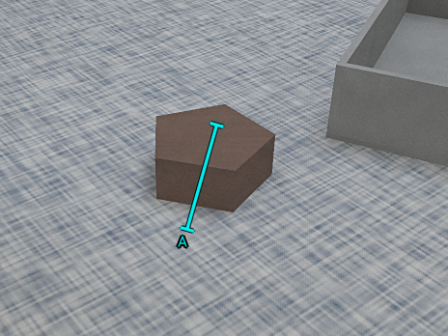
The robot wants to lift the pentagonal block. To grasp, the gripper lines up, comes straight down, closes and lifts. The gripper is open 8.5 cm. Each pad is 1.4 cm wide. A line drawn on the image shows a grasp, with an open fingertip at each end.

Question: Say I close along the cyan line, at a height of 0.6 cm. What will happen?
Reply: It's held firmly, and lifts cleanly.
